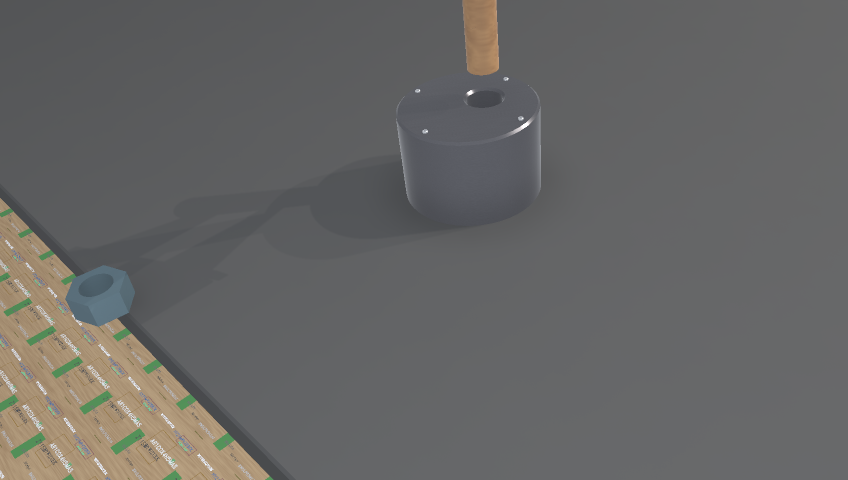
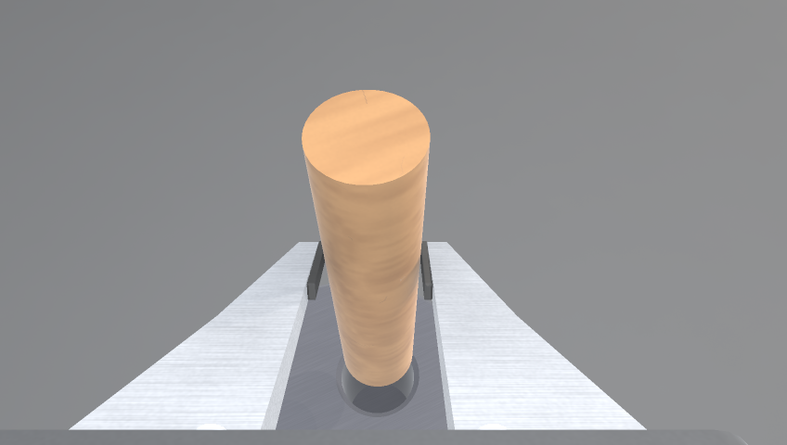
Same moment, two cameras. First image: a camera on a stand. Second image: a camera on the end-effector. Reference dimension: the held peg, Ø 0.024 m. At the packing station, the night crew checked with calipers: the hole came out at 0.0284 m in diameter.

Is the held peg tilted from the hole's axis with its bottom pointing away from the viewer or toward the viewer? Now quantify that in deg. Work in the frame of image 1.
0 degrees

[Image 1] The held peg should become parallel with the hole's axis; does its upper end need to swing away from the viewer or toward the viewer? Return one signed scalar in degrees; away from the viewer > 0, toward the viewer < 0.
0

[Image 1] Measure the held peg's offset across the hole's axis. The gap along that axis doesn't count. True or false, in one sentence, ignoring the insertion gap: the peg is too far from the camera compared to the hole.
False, it is not too far from the camera.

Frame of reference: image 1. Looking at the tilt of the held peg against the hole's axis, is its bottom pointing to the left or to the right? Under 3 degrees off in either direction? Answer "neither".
neither

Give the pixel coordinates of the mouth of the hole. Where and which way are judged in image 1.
(484, 97)

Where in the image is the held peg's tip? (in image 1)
(483, 67)

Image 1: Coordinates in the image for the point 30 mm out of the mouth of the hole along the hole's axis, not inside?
(482, 61)

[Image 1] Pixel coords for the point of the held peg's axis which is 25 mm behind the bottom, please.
(481, 36)

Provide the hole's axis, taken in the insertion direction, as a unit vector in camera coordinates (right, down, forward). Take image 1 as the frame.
[0.10, 0.78, 0.62]

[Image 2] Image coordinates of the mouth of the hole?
(377, 374)

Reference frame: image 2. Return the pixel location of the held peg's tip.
(378, 352)

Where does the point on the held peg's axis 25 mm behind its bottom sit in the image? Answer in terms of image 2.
(376, 323)

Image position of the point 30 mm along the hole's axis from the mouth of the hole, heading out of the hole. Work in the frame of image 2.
(375, 345)

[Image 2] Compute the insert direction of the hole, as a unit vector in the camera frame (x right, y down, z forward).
[0.00, 0.55, 0.83]

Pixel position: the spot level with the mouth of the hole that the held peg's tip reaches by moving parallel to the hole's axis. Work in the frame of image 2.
(379, 376)

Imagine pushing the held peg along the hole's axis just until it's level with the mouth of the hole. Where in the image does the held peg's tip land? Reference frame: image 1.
(484, 97)
